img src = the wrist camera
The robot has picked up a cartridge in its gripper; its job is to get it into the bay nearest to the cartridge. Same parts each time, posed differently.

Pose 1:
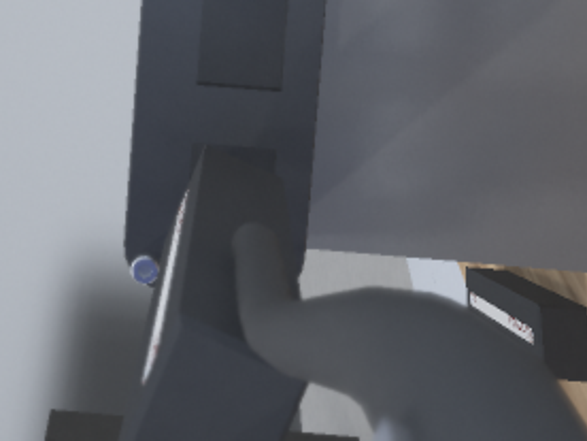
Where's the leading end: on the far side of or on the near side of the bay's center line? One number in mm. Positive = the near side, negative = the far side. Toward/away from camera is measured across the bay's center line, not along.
0.9

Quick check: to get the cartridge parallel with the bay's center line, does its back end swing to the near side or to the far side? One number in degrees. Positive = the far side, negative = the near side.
1

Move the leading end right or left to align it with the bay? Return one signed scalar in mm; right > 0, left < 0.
1.6

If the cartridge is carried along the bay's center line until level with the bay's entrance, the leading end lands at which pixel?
(222, 194)

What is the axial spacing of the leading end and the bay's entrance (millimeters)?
6.3

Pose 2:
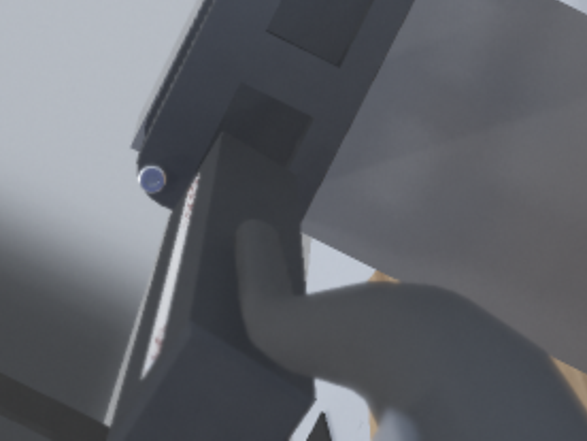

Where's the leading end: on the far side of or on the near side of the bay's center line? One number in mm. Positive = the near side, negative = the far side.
-5.4

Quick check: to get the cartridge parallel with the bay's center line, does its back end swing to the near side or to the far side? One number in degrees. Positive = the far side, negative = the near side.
-2

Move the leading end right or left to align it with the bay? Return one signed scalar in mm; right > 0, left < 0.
6.9

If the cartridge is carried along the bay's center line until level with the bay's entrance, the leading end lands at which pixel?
(229, 172)

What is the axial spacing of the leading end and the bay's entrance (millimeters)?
11.3

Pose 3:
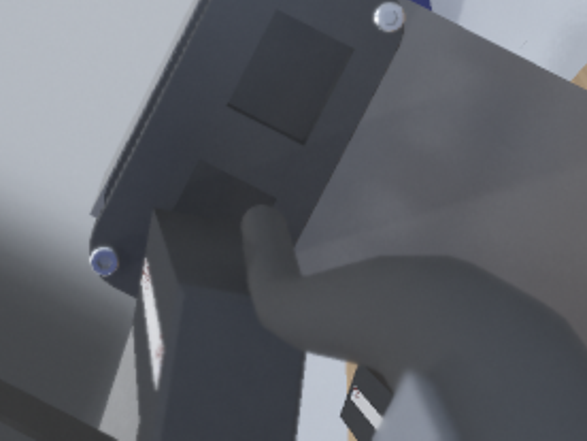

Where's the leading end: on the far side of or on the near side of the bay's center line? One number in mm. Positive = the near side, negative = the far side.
-8.0

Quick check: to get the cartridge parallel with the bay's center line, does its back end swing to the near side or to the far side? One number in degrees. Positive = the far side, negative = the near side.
16

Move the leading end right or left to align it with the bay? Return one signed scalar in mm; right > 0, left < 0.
6.5

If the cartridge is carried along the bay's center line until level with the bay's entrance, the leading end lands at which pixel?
(184, 261)

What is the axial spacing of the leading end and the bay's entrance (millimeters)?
3.8

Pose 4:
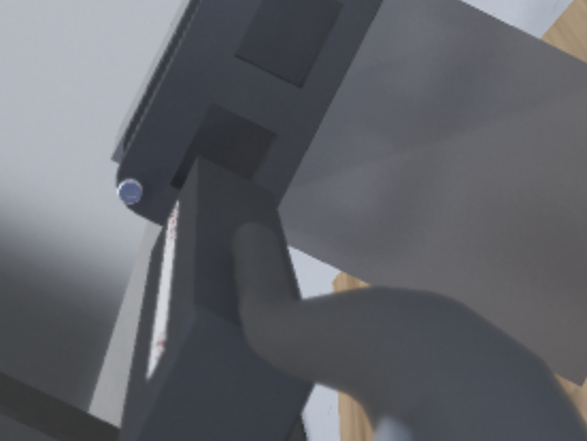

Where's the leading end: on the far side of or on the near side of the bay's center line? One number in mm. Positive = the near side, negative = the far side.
-2.7

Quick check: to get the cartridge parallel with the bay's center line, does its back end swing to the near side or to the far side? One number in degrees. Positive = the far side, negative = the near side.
5

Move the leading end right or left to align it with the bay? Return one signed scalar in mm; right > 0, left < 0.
4.8

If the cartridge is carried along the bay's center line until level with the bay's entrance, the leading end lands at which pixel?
(207, 172)

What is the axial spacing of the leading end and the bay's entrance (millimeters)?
25.1

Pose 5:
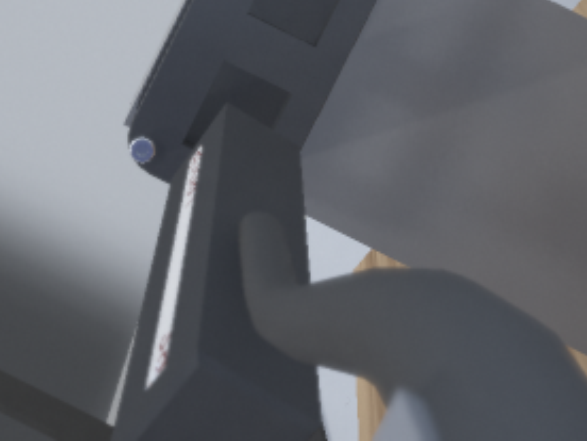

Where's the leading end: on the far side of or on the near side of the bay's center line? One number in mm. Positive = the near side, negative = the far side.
-0.9

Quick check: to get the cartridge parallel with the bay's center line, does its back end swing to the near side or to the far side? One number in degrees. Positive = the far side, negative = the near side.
-12

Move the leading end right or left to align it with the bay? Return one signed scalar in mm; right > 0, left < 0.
2.1

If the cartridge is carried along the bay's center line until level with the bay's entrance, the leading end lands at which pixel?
(229, 123)

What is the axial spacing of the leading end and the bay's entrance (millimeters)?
24.8

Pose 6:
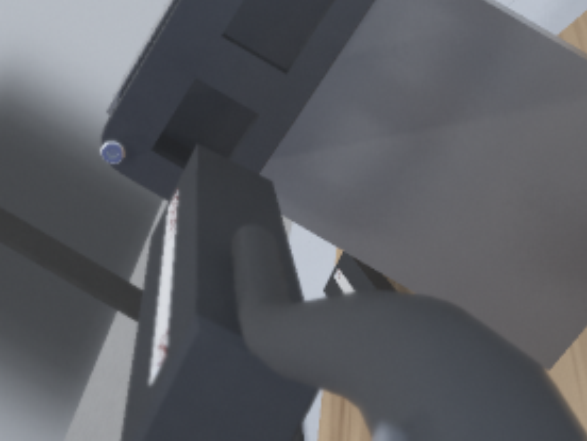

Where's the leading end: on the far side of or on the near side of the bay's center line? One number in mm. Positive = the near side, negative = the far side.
-1.7

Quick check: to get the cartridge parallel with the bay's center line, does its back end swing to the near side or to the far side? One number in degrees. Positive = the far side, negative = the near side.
9

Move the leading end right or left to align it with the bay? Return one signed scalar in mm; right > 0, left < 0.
-3.8

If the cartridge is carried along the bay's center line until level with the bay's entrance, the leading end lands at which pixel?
(218, 140)

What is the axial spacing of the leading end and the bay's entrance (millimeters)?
29.9
